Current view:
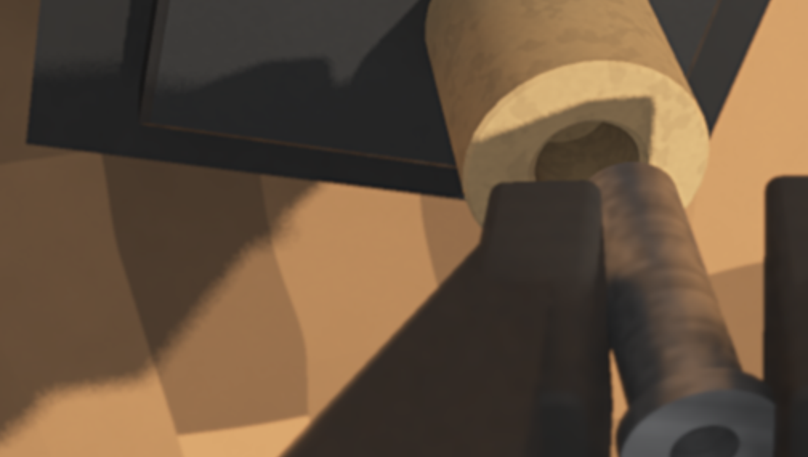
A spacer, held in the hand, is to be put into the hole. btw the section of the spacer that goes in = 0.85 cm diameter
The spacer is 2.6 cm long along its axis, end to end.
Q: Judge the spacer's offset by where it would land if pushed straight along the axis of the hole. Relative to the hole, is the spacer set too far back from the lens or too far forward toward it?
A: Too far forward toward the lens, 4.3 mm.
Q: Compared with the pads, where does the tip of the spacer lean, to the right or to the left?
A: left
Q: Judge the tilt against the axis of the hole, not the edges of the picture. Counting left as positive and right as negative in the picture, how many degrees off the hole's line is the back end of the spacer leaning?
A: 2°
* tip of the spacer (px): (626, 204)
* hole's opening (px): (589, 170)
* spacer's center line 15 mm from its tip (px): (667, 333)
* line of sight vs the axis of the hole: 39°
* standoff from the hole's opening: 10.8 mm
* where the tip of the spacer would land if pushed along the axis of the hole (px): (596, 126)
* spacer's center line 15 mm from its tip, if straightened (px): (674, 331)
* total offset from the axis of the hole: 4.7 mm
